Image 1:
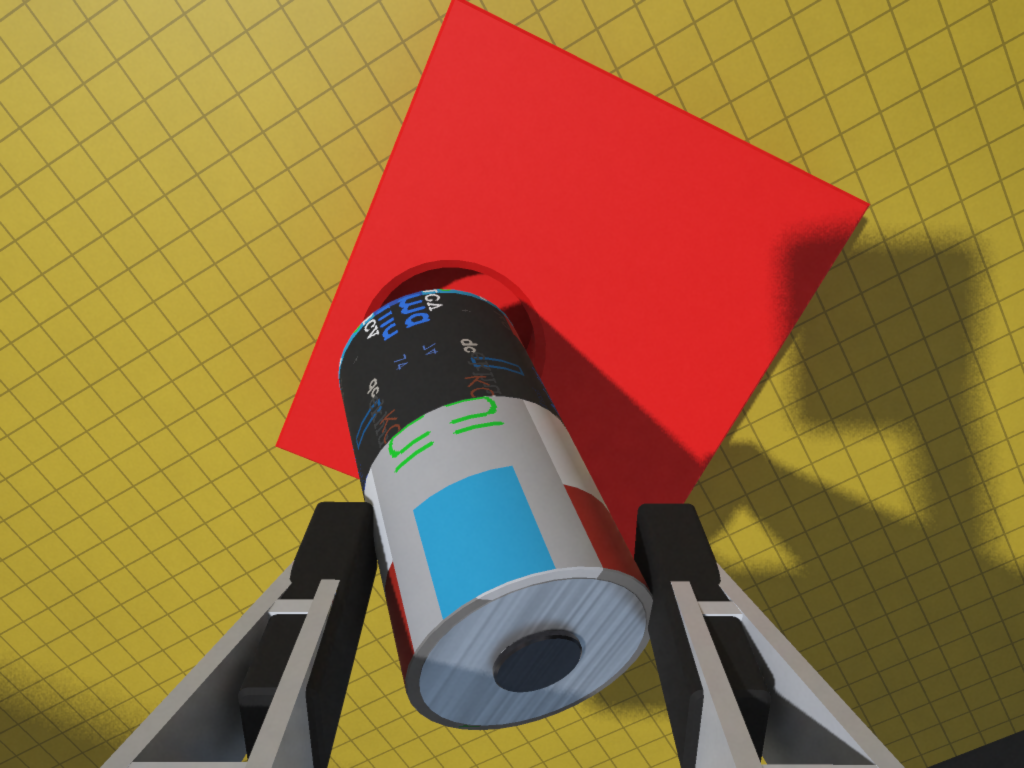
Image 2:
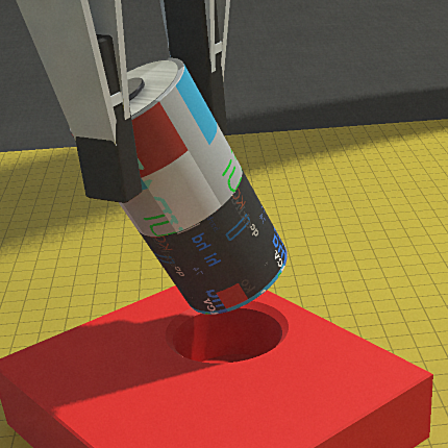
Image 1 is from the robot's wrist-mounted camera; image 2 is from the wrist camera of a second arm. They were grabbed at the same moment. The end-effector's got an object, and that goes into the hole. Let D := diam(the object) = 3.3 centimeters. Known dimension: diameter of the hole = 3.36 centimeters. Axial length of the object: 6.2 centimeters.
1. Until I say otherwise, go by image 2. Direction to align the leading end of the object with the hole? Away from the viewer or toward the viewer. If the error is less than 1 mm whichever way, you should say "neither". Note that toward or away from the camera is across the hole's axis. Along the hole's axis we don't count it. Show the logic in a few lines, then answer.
Image 2: leading end at (236, 275), hole at (227, 329)
Image 1: leading end at (430, 366), hole at (452, 351)
Let g be the gap along the axis, d the offset away from image 2's camera, and s the offset to the right in image 2
s ≈ 4.4 mm
In image 2 it looks 15.5 mm out along the axis: 0.86 g + 0.51 d - 0.01 s = 15.5
In image 1 it looks -3.3 mm across the axis (right is positive): -0.76 d - 0.65 s = -3.3
Solving: g = 17.7 mm, d = 0.6 mm
Answer: neither
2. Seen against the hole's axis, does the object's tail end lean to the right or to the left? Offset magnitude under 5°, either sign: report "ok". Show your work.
Leading end at (236, 275)
50 mm back along its center line: (148, 132)
If it were straight, that would be at (221, 104)
The difference has a component of 75.4 px to the left
At about 3.89 px/mm, that's 75.4 / 3.89 = 19.4 mm
Its tail end leans asin(19.4 / 50) = 23° that way, so its leading end points to the right
Answer: left
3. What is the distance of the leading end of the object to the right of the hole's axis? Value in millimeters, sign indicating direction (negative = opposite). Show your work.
Leading end at (236, 275), hole at (227, 329)
Gap along the axis ≈ 17.7 mm
Pushed straight in, it lands at (241, 327)
Its miss has a component of 14.6 px to the right
Scale that way ≈ 3.29 px/mm
Offset = 14.6 / 3.29 = 4.4 mm
Answer: 4.4
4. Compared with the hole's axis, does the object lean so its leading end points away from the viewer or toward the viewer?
away
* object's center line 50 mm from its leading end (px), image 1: (510, 587)
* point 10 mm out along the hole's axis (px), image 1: (449, 369)
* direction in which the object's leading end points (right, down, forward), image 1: [-0.29, -0.61, 0.74]
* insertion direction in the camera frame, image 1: [0.00, -0.38, 0.93]
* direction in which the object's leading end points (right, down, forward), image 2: [0.40, 0.66, 0.64]
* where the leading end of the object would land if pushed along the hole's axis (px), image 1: (438, 334)
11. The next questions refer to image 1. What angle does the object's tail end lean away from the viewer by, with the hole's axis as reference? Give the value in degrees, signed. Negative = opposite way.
13
